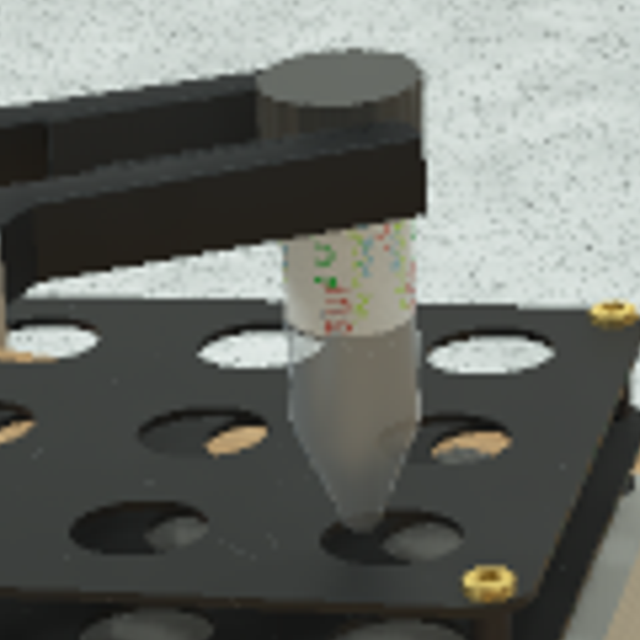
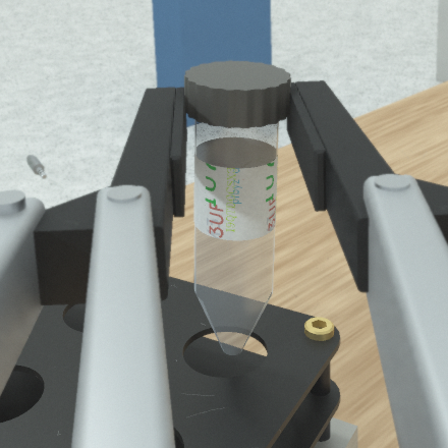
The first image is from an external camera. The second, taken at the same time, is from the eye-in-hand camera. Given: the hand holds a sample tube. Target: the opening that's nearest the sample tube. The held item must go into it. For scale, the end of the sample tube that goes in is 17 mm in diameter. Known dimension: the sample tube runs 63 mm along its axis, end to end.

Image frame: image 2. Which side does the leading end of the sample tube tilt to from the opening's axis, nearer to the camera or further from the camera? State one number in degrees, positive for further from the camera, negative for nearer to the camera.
1
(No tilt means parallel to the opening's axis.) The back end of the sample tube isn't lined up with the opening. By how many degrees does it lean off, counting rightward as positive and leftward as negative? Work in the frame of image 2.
+3°
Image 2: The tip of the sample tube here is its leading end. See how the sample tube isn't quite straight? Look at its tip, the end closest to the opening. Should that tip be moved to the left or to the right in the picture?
Right
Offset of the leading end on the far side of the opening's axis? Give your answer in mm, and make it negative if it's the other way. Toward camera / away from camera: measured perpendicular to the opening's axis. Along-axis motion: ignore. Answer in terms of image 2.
-5
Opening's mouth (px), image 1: x=391, y=537
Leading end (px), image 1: x=361, y=524
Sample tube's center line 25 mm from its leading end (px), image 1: x=353, y=352
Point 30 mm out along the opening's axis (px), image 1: x=381, y=326
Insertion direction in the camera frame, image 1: [0.08, 0.90, 0.43]
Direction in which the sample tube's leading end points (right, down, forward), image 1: [0.09, 0.87, 0.48]
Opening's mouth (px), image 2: x=225, y=350
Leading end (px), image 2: x=232, y=349
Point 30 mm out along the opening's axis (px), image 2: x=220, y=228
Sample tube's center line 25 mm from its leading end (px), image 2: x=234, y=246
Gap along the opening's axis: 3 mm
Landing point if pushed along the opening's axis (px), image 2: x=232, y=362
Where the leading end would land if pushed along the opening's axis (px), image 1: x=363, y=547
